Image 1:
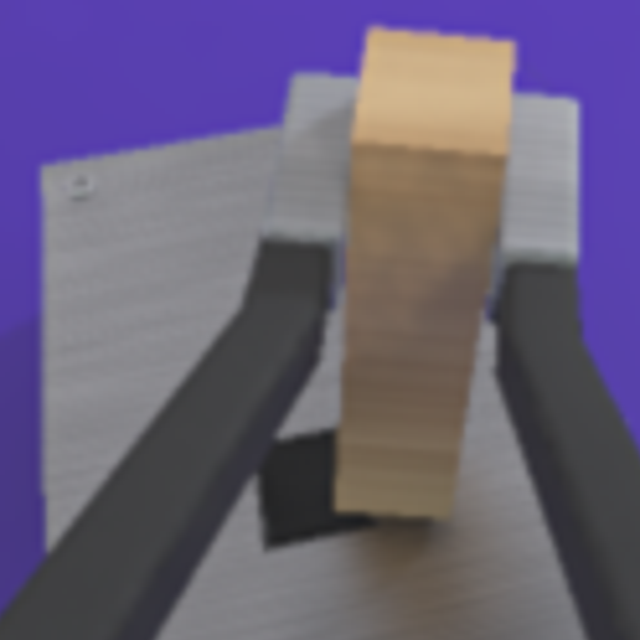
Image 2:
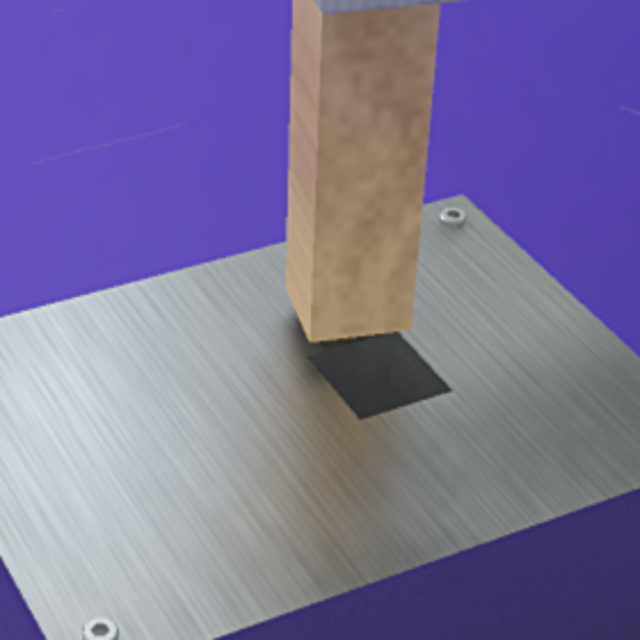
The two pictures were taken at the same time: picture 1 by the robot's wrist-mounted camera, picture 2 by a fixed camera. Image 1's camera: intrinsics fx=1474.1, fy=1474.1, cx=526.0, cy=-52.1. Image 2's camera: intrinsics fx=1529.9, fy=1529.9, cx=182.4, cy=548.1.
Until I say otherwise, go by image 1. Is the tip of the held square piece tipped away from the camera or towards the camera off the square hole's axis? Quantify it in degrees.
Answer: 0.4 degrees towards
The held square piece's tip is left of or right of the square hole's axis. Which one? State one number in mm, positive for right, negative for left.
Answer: 11
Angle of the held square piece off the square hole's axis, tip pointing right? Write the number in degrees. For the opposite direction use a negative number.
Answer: -5.2
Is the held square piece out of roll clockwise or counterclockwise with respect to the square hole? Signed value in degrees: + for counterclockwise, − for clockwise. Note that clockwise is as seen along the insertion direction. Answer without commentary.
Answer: -15.4
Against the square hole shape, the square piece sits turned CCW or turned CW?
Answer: CW
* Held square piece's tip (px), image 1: (398, 460)
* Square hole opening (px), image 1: (314, 484)
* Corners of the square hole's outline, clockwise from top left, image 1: (250, 444), (361, 420), (380, 526), (263, 552)
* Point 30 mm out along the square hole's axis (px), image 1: (292, 359)
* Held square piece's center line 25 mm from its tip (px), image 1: (409, 350)
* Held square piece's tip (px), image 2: (347, 308)
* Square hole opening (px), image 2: (379, 373)
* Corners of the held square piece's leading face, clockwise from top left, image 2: (285, 287), (382, 276), (411, 329), (309, 342)
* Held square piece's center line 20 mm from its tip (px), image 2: (354, 174)
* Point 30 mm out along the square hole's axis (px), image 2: (407, 178)
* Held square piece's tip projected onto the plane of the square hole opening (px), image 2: (345, 327)
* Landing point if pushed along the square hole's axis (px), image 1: (399, 472)
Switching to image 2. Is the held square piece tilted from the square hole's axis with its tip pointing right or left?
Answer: Right
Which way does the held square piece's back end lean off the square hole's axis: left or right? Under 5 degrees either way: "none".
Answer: none
